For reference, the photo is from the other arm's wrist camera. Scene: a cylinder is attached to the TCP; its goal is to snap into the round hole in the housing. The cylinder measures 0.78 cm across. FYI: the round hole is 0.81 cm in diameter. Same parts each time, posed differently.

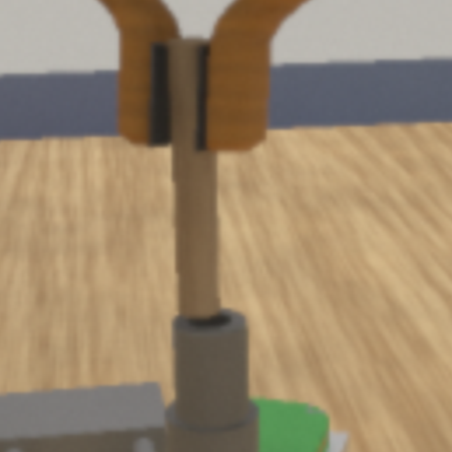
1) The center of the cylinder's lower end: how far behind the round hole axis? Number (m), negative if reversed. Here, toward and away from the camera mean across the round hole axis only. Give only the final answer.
+0.001
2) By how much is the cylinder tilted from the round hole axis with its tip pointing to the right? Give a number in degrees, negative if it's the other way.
0.0
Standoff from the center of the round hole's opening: 0.002 m

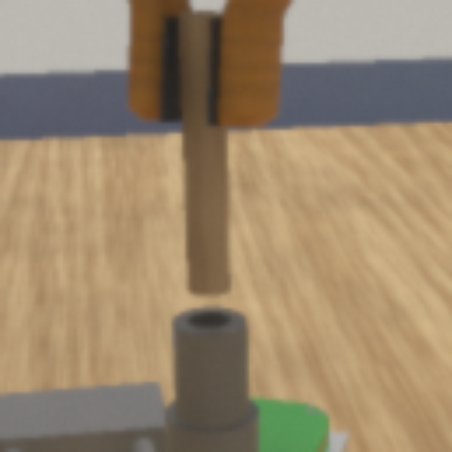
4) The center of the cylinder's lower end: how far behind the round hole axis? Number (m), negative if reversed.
0.000
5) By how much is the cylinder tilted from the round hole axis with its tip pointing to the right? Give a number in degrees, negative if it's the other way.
0.0
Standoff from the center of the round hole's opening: 0.006 m

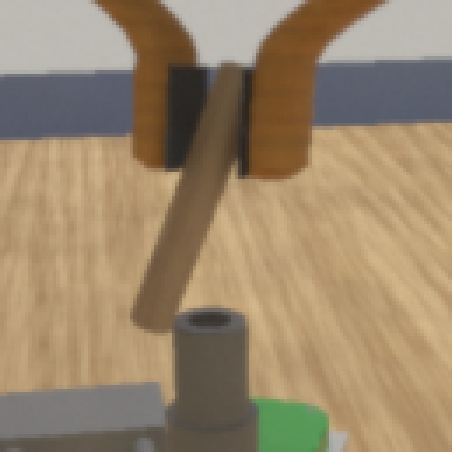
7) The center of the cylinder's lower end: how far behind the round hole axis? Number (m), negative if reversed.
-0.004
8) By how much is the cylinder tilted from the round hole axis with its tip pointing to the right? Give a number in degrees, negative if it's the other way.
-20.9
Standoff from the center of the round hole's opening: 0.002 m

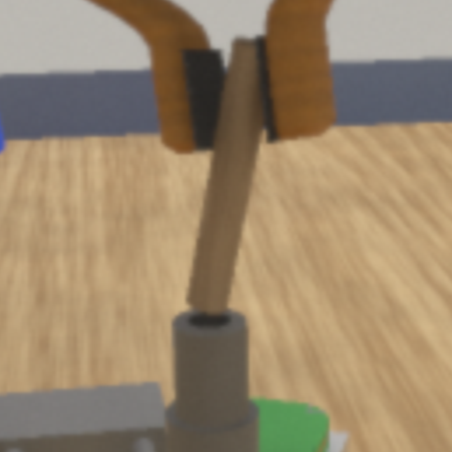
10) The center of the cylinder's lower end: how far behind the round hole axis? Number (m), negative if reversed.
+0.002
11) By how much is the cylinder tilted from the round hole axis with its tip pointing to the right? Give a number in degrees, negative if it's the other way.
-11.2
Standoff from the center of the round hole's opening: 0.002 m

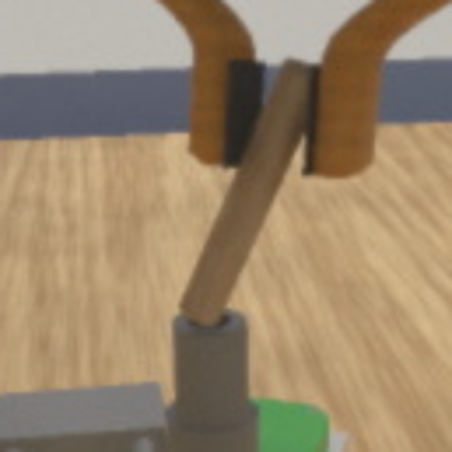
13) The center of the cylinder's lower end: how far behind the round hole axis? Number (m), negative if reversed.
-0.004
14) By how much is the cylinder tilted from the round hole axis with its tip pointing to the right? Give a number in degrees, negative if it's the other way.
-22.1
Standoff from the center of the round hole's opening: 0.003 m

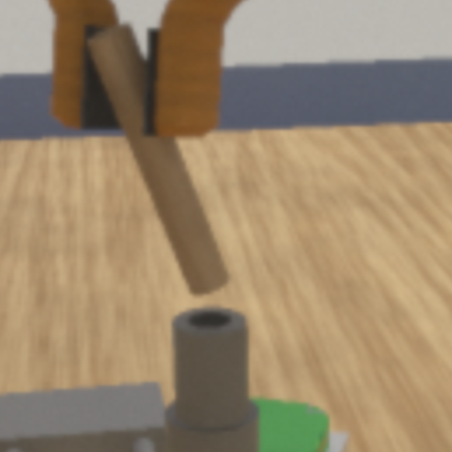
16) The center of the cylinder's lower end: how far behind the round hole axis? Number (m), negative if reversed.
+0.001
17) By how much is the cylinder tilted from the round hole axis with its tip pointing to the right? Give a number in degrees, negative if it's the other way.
+19.2
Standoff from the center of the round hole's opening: 0.006 m

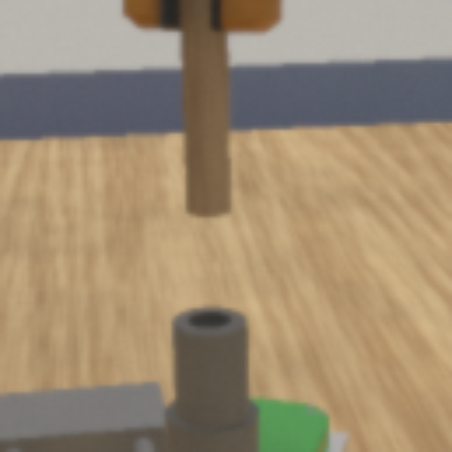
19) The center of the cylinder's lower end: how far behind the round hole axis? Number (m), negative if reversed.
-0.002
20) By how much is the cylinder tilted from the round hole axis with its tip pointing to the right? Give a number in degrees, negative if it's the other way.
0.0
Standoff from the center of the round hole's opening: 0.021 m
